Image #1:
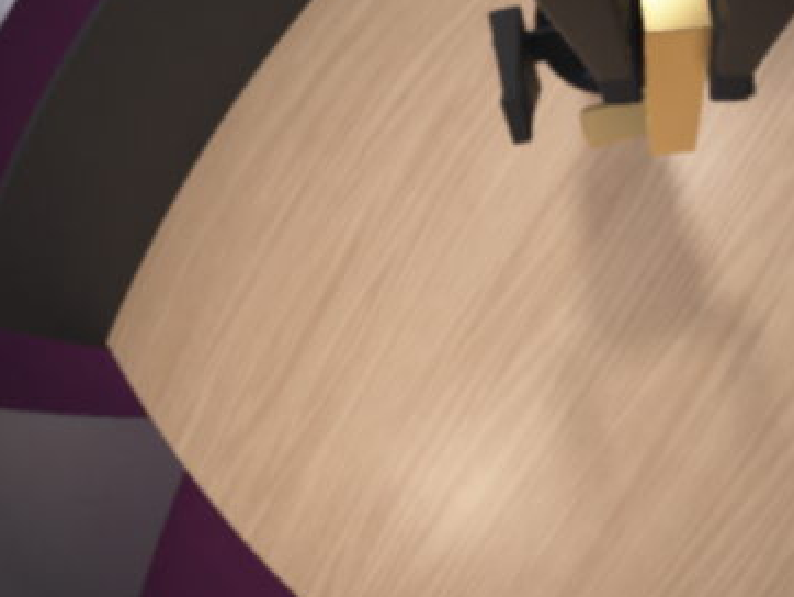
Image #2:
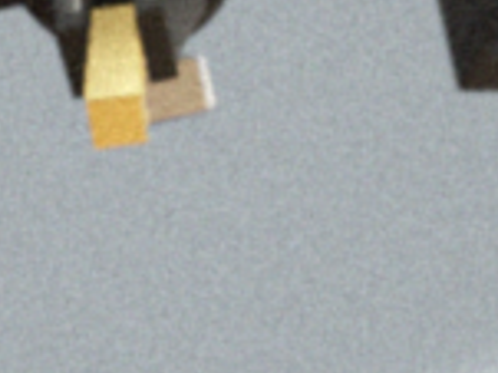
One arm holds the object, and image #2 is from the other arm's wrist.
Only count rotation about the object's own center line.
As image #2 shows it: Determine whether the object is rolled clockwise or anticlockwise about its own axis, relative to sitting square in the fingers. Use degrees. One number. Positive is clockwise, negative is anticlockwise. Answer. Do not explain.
+5
